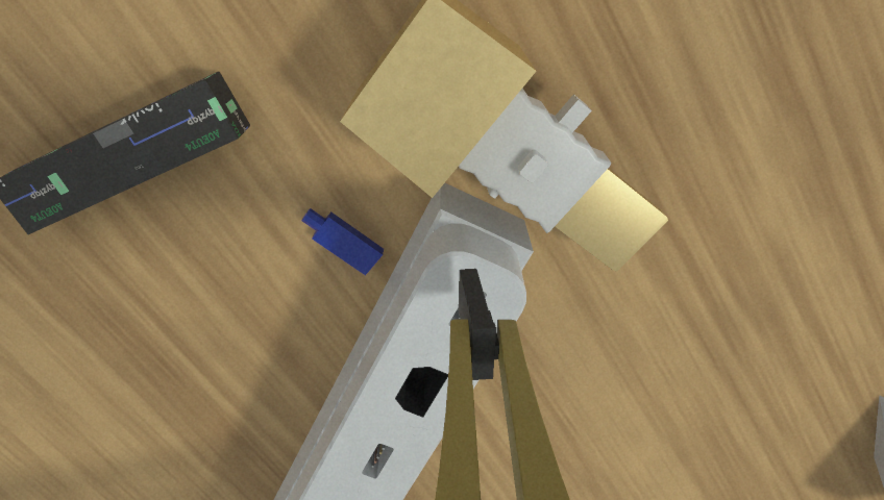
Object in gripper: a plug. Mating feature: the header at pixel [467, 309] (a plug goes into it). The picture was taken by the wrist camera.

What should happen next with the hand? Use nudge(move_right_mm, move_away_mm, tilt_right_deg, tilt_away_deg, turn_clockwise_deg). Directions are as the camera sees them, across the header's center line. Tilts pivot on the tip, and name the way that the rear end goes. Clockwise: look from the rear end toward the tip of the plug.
nudge(-0.3, 11.3, -6, -6, 26)
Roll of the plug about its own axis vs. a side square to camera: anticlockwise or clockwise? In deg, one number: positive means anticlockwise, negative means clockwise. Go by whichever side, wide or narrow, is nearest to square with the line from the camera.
-13
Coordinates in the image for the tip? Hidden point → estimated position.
[467, 289]
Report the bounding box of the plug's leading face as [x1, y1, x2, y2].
[458, 267, 477, 311]
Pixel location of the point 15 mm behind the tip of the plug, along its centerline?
[476, 326]
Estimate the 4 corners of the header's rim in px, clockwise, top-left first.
[470, 286], [487, 293], [464, 332], [447, 325]
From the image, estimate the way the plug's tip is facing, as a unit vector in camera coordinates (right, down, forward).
[-0.11, -0.52, 0.85]
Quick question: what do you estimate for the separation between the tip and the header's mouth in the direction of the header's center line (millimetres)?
9.4
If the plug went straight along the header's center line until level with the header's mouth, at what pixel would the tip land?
[466, 272]
